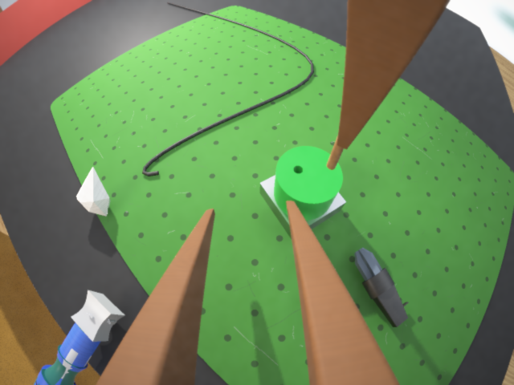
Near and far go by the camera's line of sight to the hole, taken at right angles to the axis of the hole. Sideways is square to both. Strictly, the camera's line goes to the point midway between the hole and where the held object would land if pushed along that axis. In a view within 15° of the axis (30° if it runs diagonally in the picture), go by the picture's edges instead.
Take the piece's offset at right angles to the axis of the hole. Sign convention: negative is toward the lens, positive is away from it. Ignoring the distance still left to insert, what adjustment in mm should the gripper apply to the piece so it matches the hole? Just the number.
1.4

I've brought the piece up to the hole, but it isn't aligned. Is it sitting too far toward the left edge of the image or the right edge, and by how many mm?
The right edge, 16.7 mm
